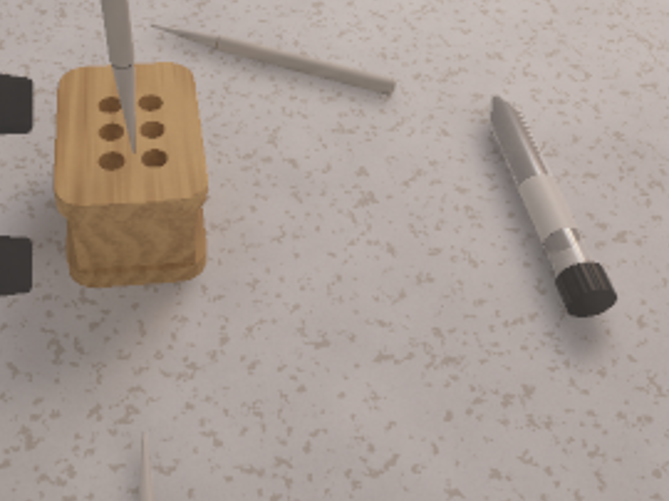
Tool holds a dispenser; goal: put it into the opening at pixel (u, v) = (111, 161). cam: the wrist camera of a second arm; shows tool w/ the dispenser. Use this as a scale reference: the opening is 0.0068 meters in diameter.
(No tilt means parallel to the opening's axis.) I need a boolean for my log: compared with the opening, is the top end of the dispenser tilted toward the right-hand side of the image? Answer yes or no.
no

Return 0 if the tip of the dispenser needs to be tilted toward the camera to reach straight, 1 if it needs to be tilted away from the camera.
1

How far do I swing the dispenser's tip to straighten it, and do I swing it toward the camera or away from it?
5.0°, away from the camera

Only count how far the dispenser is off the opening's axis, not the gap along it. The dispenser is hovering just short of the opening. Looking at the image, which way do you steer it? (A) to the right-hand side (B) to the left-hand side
B

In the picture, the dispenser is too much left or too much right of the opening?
Too much right
